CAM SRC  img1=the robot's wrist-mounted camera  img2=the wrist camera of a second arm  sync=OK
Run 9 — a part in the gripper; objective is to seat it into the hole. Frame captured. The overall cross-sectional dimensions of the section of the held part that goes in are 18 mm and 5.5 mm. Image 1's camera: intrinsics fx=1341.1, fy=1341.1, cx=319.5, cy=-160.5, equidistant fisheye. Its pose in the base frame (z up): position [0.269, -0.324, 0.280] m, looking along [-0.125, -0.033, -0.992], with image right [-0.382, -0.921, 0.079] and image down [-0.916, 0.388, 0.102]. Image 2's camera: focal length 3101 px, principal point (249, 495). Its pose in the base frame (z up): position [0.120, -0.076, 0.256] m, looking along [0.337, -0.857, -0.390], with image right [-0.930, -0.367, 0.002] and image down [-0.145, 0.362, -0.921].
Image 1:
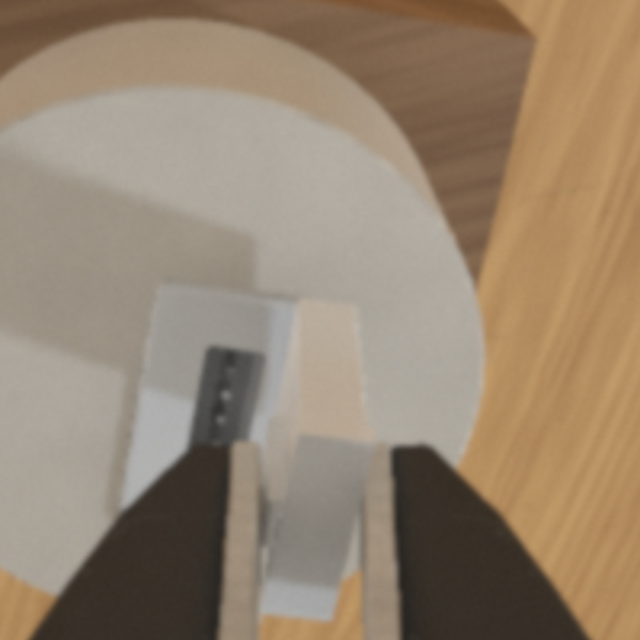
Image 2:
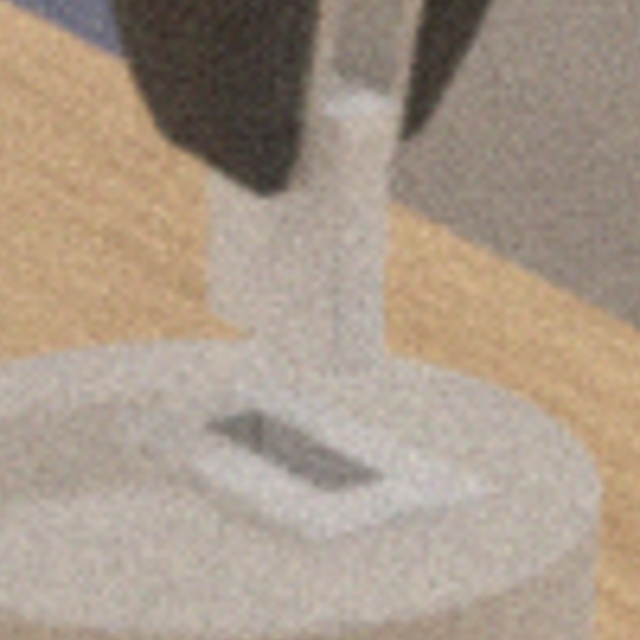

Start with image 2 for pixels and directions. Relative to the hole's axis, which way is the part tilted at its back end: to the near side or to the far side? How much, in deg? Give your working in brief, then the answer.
If it were straight, the part would be seen about 70° from end-on
It's seen about 65° from end-on
Its back end leans 70 - 65 = 5° to the near side, so its leading end points to the far side
Answer: 5° to the near side
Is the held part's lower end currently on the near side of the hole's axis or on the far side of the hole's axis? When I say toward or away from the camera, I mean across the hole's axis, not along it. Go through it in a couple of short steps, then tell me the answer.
Image 2: leading end at (293, 339), hole at (293, 450)
Image 1: leading end at (311, 379), hole at (221, 427)
Let g be the gap along the axis, d the offset away from image 2's camera, and s the offset to the right in image 2
s ≈ -0.1 mm
In image 2 it looks 9.4 mm out along the axis: 0.93 g + 0.38 d = 9.4
In image 1 it looks -4.5 mm out along the axis: 0.51 g - 0.59 d + 0.62 s = -4.5
Solving: g = 5.2 mm, d = 12.0 mm
Answer: far side
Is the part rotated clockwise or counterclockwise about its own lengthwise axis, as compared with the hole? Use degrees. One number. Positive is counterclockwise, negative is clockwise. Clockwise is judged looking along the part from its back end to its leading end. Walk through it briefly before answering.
Across its leading end, its midline runs from (267, 347) to (318, 331)
Matched to the hole, that would run from (266, 347) to (319, 331)
So it's rolled about 2° counterclockwise
Answer: 2
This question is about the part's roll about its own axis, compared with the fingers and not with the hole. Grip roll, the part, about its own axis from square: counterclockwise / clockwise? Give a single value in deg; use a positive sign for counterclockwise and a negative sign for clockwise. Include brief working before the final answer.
Across its leading end, its midline runs from (267, 347) to (318, 331)
Square in the fingers, that would run from (270, 349) to (315, 329)
So it's rolled about 10° clockwise
Answer: -10
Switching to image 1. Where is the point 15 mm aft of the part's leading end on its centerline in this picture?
(313, 471)
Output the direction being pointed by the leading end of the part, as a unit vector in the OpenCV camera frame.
[-0.02, -0.17, 0.99]
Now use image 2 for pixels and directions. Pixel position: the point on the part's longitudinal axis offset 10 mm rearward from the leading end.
(295, 230)
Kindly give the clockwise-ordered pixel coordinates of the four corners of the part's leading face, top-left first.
(205, 311), (256, 295), (384, 369), (332, 385)
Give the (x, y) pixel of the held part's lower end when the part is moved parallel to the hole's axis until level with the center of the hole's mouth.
(292, 397)
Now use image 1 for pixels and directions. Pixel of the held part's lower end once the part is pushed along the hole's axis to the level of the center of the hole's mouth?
(307, 354)
